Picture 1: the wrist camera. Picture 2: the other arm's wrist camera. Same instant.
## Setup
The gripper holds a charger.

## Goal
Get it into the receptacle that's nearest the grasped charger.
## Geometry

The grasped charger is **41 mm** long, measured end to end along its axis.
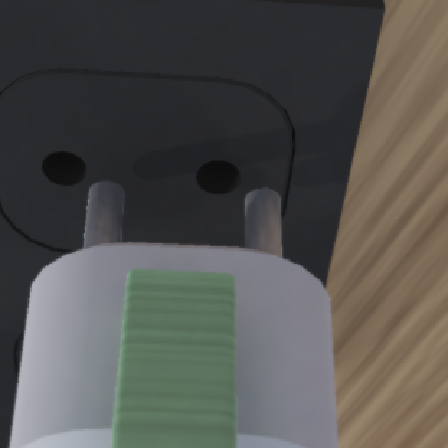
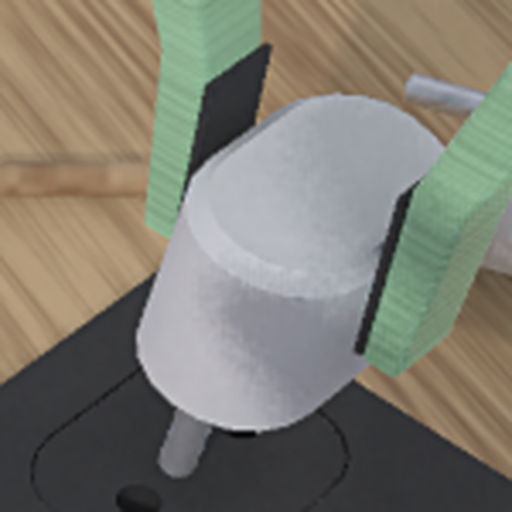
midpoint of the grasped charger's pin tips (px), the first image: [185, 193]
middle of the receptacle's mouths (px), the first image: [141, 173]
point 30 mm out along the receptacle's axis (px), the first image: [125, 361]
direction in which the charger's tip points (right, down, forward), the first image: [0.02, -0.84, 0.55]
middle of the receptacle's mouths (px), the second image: [190, 461]
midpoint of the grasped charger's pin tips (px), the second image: [225, 425]
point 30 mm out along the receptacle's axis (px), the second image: [232, 275]
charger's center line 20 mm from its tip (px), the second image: [272, 313]
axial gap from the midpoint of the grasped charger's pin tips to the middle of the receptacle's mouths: 2.7 mm
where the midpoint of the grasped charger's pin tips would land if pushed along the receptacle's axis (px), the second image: [222, 440]
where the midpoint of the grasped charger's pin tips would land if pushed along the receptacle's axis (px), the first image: [185, 178]

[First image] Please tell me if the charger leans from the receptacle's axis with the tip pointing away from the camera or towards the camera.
towards

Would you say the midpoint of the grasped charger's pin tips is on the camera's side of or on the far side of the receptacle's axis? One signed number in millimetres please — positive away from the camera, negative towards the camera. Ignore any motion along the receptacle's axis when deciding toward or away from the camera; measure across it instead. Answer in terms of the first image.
+0.4

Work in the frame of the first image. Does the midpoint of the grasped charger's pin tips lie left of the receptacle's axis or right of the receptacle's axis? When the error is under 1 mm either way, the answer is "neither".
right

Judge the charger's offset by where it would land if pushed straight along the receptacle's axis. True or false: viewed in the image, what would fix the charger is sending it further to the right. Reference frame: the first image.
False

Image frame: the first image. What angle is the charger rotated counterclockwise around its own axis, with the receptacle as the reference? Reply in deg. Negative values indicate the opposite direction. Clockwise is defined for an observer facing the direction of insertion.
+0.7

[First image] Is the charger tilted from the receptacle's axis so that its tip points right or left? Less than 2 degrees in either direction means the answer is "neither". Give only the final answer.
neither
